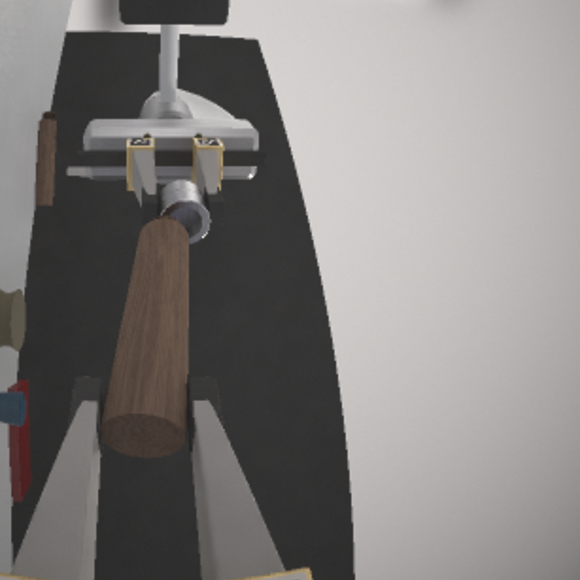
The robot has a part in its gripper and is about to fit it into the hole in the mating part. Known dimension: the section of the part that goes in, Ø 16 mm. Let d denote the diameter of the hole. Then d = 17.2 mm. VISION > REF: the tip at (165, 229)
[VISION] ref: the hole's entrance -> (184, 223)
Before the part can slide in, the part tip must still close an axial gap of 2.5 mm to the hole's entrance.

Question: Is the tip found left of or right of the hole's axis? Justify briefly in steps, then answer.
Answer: Tip at (165, 229), hole at (184, 223)
Gap along the axis ≈ 2.5 mm
Pushed straight in, it lands at (165, 226)
Its miss has a component of 19.7 px left
Scale that way ≈ 2.11 px/mm
Offset = 19.7 / 2.11 = 9.3 mm
=> left

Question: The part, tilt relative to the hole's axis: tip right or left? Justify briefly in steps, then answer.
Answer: Tip at (165, 229)
50 mm back along its center line: (158, 294)
If it were straight, that would be at (171, 294)
The difference has a component of 12.9 px left
At about 2.71 px/mm, that's 12.9 / 2.71 = 4.8 mm
Its rear end leans asin(4.8 / 50) = 6° that way, so its tip points right
=> right

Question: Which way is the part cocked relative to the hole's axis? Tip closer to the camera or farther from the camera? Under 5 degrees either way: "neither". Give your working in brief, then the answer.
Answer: Tip at (165, 229)
50 mm back along its center line: (158, 294)
If it were straight, that would be at (171, 294)
The difference has a component of 1.6 px closer to the camera
At about 2.1 px/mm, that's 1.6 / 2.1 = 0.8 mm
Its rear end leans asin(0.8 / 50) = 1° that way, so its tip points farther from the camera
=> neither
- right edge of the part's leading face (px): (180, 227)
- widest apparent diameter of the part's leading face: 31 px
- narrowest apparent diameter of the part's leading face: 27 px
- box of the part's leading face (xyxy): [150, 215, 180, 242]
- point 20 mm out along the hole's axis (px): (188, 245)
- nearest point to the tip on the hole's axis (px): (185, 226)
